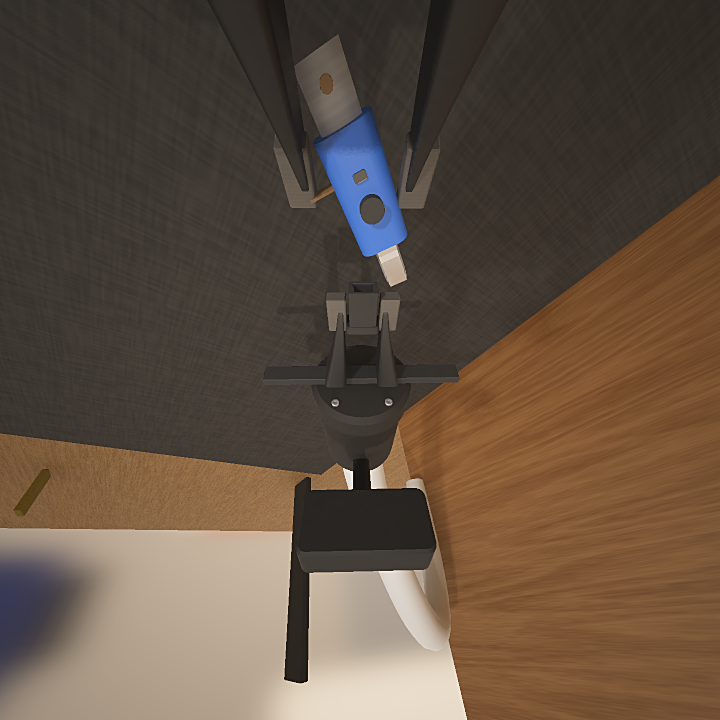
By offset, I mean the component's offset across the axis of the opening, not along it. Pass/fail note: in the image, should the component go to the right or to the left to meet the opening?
To the left
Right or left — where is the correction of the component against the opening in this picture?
Left
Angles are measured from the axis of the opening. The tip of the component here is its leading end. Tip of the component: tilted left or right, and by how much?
Right by 24°
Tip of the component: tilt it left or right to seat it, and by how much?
Left by 24°
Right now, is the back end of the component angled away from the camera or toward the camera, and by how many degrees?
Toward the camera, 5 degrees
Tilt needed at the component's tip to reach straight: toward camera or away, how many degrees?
Toward, 5°
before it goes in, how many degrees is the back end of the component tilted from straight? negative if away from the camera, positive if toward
+5°
